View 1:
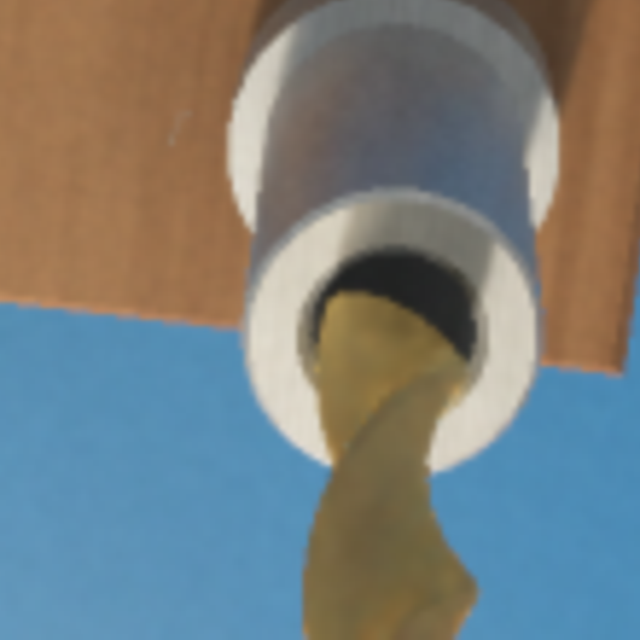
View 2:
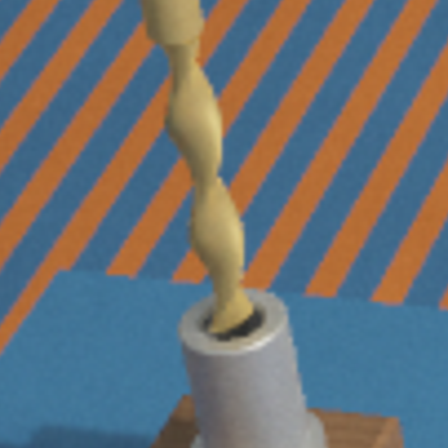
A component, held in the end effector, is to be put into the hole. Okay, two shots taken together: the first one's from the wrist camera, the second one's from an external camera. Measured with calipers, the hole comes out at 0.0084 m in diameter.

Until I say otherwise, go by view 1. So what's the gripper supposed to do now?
It's lined up and straight, so push it straight in.
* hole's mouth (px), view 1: (393, 338)
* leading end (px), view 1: (393, 339)
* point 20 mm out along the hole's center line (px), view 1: (391, 557)
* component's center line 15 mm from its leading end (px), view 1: (391, 500)
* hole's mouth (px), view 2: (232, 319)
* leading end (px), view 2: (231, 318)
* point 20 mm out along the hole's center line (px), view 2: (208, 205)
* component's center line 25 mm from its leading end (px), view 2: (203, 174)
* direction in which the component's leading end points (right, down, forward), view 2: [0.03, 0.83, 0.56]
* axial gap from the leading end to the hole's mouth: 0.2 mm
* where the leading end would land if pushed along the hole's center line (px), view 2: (232, 319)
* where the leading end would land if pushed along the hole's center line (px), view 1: (393, 337)
